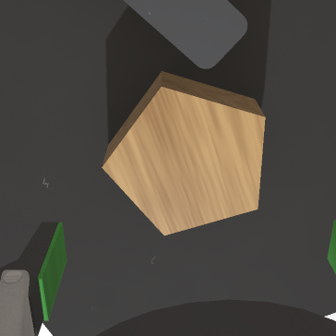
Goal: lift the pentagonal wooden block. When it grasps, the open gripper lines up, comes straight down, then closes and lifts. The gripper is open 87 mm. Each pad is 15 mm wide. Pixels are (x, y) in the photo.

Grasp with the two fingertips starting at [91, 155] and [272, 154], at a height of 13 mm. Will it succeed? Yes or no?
Yes
